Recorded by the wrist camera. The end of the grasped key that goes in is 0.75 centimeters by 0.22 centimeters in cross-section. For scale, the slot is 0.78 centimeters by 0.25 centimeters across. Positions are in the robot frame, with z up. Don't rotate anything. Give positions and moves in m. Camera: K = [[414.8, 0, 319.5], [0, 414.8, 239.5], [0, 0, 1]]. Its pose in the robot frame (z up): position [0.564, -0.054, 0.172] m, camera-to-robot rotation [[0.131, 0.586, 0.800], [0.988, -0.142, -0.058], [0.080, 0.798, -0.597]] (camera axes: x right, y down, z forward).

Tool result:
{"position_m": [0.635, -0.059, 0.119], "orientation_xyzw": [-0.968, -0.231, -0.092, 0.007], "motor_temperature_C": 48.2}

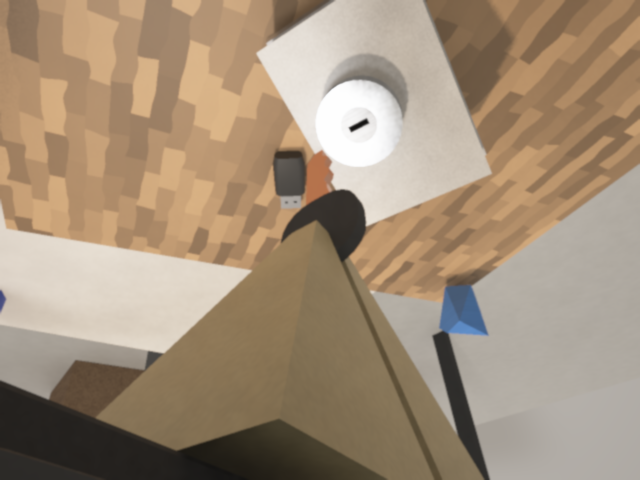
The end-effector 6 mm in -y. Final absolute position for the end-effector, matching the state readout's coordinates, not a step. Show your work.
Now at [0.635, -0.059, 0.119]
Move by [0.000, -0.006, 0.000]
x: 0.635 + 0.000 = 0.635
y: -0.059 - 0.006 = -0.065
z: 0.119 + 0.000 = 0.119
Answer: [0.635, -0.065, 0.119]

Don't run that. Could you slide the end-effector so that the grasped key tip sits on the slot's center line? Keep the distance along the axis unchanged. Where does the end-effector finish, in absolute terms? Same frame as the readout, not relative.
[0.639, -0.052, 0.122]
